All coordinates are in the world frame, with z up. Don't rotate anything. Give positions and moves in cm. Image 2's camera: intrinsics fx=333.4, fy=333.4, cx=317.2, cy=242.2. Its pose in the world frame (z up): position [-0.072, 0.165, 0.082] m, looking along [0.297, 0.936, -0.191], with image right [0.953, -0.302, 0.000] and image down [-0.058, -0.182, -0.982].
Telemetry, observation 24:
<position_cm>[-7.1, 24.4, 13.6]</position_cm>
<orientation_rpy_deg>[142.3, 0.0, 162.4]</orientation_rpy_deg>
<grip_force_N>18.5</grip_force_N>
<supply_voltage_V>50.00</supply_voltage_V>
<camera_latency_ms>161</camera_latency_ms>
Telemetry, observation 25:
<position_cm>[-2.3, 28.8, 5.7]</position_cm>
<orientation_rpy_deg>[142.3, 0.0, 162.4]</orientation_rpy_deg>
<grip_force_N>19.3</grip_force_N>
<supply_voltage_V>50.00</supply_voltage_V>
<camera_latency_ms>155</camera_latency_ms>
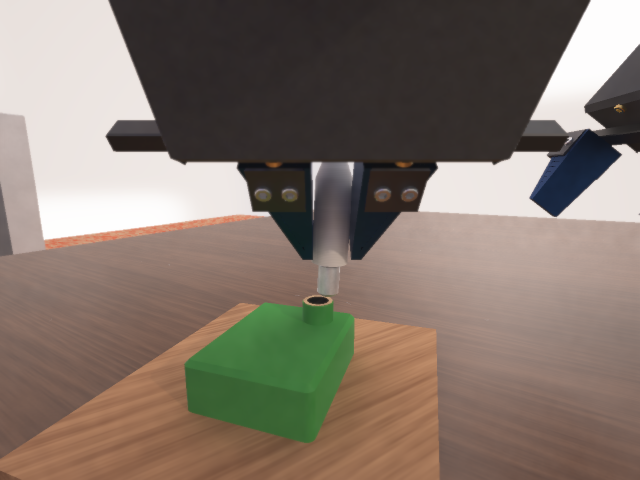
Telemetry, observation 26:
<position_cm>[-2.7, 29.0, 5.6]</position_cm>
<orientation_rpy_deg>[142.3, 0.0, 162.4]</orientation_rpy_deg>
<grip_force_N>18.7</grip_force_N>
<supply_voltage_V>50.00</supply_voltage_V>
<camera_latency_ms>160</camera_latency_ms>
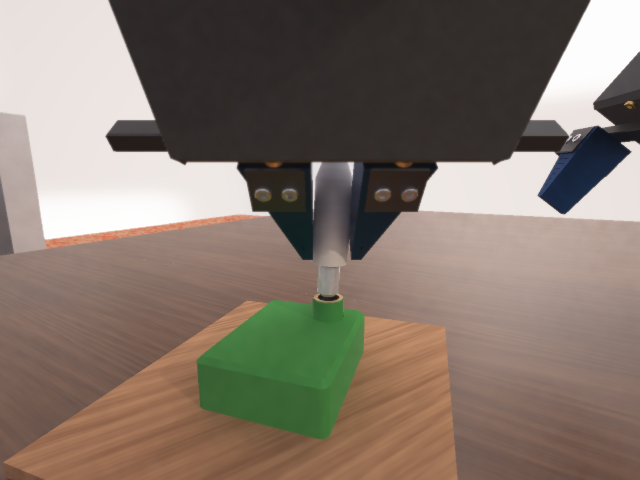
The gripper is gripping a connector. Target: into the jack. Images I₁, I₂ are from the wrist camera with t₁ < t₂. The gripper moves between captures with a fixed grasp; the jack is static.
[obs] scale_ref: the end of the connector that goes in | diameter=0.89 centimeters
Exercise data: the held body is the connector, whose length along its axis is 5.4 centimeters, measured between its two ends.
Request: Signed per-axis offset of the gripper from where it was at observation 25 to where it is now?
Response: [-0.4, 0.2, -0.1]

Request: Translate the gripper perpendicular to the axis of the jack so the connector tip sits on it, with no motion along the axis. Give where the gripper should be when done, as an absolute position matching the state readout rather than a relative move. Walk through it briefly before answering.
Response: Now at [-2.7, 29.0, 5.6]
Move by [0.1, 0.2, 0.0]
x: -2.7 + 0.1 = -2.6
y: 29.0 + 0.2 = 29.2
z: 5.6 + 0.0 = 5.6
So: [-2.6, 29.2, 5.6]
